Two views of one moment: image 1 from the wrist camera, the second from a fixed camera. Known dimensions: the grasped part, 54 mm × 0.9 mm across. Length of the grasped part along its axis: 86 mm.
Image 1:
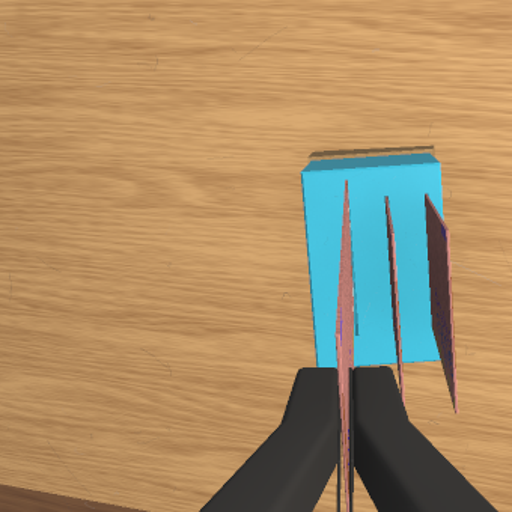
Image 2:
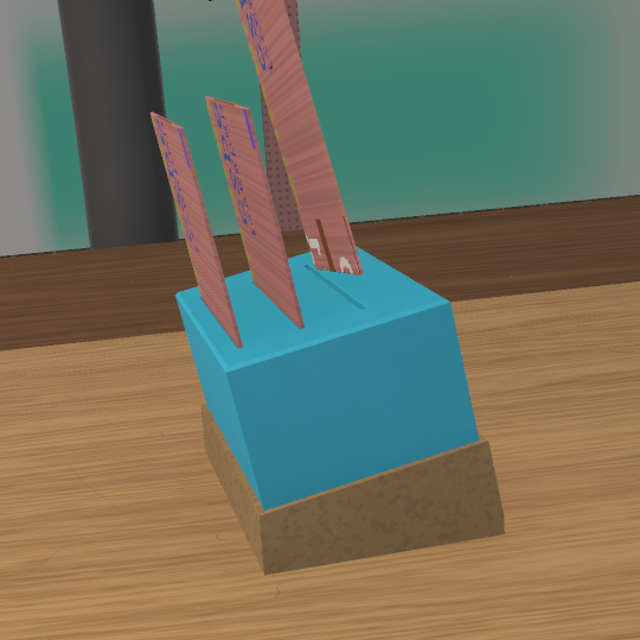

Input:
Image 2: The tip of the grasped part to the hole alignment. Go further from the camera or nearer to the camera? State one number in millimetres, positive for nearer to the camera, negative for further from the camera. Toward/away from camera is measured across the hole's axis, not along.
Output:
-9.7

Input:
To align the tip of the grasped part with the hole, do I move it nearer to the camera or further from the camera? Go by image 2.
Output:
Further

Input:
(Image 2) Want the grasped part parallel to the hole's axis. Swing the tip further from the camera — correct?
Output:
Yes

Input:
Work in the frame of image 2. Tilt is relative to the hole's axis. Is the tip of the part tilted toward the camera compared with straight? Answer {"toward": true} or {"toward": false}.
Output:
{"toward": true}

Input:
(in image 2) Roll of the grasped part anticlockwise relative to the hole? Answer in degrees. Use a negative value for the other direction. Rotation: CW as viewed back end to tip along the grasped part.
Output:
-1.7

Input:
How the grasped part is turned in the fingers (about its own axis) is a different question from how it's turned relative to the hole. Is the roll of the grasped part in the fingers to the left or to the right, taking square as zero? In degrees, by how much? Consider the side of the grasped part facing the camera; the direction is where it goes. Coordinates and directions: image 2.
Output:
Right, 3.6°
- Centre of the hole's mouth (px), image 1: (351, 268)
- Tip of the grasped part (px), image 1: (349, 247)
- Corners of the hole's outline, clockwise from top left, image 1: (345, 201), (348, 201), (358, 333), (354, 333)
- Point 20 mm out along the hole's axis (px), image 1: (349, 288)
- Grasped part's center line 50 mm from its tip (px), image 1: (347, 334)
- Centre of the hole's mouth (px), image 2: (332, 284)
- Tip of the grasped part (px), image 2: (337, 271)
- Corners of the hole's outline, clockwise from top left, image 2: (304, 265), (308, 264), (365, 307), (360, 308)
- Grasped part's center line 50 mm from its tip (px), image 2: (278, 72)
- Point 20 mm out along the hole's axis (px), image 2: (314, 209)
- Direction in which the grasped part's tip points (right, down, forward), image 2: [0.30, 0.95, 0.12]
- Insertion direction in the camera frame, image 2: [0.26, 0.92, 0.30]
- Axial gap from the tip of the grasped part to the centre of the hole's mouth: 5.6 mm
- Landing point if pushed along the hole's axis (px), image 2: (342, 293)
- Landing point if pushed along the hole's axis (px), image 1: (350, 243)

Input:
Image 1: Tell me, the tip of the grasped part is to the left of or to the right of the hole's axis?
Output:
Left
